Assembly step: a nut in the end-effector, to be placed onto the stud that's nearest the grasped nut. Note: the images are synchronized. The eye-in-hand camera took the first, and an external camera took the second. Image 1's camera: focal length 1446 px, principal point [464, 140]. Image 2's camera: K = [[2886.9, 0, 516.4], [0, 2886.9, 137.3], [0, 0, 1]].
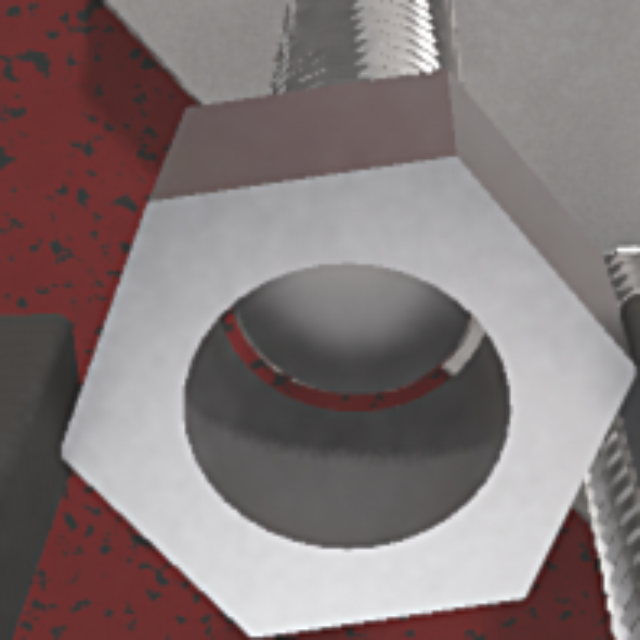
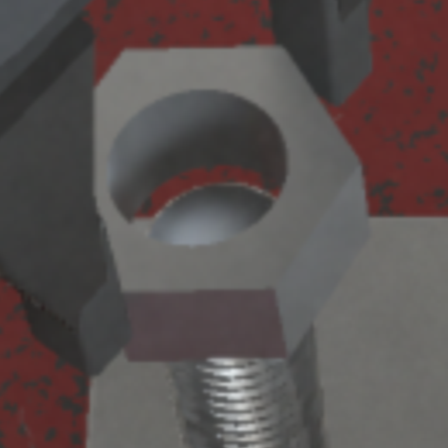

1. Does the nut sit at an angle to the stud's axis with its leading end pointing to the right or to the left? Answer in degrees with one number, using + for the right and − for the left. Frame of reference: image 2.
1

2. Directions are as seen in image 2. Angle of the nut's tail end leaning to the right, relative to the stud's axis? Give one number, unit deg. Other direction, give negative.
-1

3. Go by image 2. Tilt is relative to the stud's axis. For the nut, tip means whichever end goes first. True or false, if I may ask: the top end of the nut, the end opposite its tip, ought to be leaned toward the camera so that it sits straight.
True

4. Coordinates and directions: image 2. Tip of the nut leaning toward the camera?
Yes

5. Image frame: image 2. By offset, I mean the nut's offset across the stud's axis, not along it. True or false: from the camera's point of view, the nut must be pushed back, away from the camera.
False

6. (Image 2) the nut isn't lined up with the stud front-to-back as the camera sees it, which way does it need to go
forward, toward the camera
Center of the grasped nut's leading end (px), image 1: [355, 290]
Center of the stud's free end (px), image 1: [356, 291]
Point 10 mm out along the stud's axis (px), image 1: [353, 349]
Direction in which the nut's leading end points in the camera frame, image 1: [-0.04, -0.35, 0.93]
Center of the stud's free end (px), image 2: [221, 250]
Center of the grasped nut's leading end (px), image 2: [214, 240]
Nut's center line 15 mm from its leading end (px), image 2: [202, 186]
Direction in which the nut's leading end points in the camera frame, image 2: [0.03, 0.53, 0.85]
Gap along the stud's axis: 2 mm
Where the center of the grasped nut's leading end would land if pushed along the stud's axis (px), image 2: [215, 246]
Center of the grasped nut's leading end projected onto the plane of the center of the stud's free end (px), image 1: [355, 280]
